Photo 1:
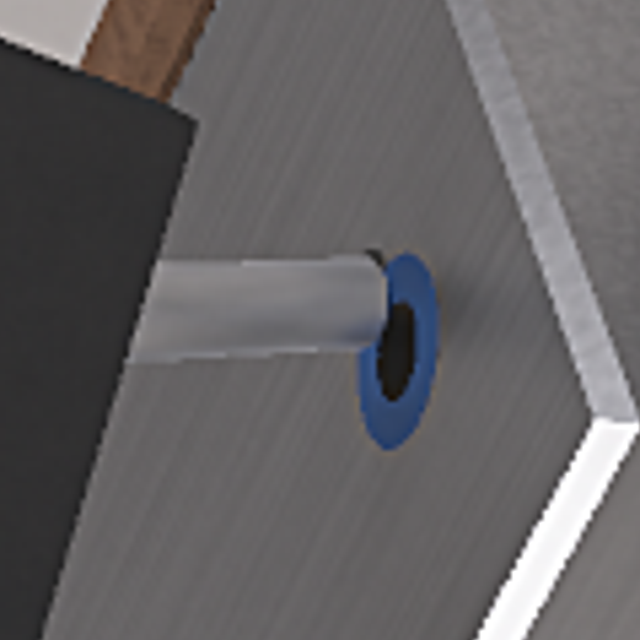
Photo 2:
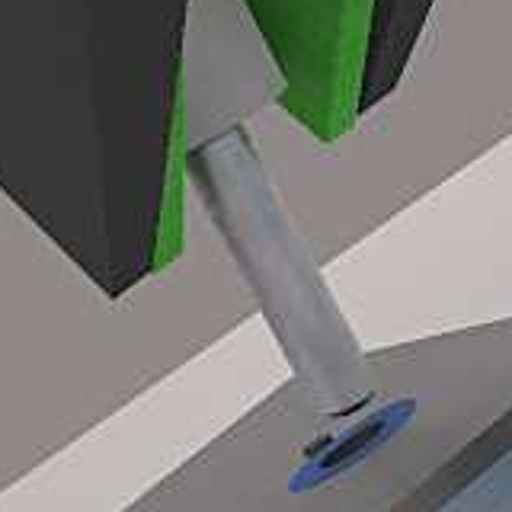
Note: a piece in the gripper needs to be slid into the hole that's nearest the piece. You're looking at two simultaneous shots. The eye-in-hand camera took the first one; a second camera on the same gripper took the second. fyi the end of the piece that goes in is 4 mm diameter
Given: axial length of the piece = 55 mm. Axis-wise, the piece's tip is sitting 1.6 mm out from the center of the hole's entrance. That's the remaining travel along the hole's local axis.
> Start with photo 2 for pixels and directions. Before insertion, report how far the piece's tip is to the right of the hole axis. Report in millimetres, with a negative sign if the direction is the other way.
1
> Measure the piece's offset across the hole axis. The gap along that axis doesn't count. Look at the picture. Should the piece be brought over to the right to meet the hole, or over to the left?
left
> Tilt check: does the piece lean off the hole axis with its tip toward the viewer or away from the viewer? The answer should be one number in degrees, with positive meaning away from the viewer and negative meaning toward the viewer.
8.5
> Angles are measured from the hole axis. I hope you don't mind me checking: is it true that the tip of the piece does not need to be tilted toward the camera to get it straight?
No
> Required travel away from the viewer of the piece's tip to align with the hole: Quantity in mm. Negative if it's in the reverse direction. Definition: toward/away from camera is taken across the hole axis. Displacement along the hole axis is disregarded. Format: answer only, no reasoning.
-2
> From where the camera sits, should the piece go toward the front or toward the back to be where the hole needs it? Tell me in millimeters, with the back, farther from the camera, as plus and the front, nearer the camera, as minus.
-2 mm
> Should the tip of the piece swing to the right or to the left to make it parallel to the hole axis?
Right
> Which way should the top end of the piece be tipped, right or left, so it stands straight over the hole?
It should be tipped left.
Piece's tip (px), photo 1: [374, 302]
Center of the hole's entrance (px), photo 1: [397, 350]
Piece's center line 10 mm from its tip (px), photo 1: [176, 311]
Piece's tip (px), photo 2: [351, 405]
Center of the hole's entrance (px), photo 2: [352, 445]
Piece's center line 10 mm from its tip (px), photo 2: [270, 254]
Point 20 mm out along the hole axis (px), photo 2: [143, 155]
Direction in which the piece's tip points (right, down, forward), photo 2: [0.48, 0.86, 0.18]
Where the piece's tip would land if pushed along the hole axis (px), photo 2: [367, 427]
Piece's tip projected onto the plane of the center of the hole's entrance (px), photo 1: [406, 304]
